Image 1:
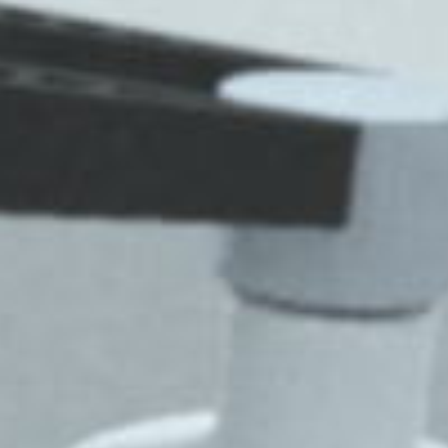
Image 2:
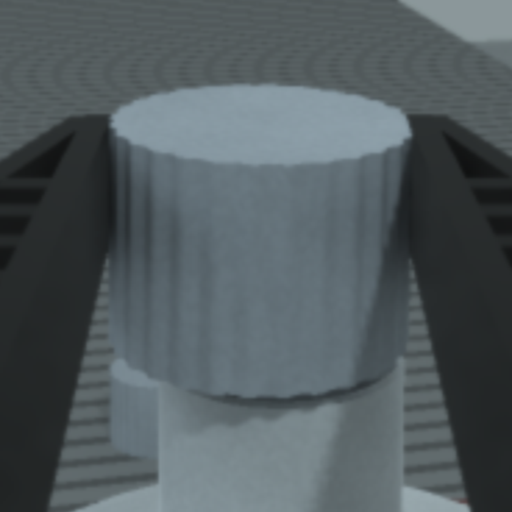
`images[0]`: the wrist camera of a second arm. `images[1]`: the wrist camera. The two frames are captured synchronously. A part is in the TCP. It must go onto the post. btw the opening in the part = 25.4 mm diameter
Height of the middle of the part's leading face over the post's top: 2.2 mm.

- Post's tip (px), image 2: (280, 352)
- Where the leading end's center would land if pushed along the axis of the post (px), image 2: (258, 356)
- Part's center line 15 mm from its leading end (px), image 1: (341, 152)
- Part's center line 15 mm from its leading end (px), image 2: (260, 191)
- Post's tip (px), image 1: (332, 293)
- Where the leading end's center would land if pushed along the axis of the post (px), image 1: (326, 287)
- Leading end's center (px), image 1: (328, 270)
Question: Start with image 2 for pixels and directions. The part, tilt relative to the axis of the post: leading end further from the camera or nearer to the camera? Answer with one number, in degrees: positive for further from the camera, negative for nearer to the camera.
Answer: 0
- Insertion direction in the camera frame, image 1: [-0.02, 0.95, 0.31]
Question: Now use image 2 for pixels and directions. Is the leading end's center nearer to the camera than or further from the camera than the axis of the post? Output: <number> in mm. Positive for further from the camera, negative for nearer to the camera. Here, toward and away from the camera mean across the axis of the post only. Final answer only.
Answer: -1.1
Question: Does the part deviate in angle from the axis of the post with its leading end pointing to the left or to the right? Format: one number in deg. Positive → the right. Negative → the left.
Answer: -1
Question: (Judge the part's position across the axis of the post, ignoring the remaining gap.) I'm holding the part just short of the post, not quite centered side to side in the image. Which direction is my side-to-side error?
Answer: Leftward.
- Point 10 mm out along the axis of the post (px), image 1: (341, 215)
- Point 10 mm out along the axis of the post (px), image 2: (281, 257)
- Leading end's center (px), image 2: (258, 335)
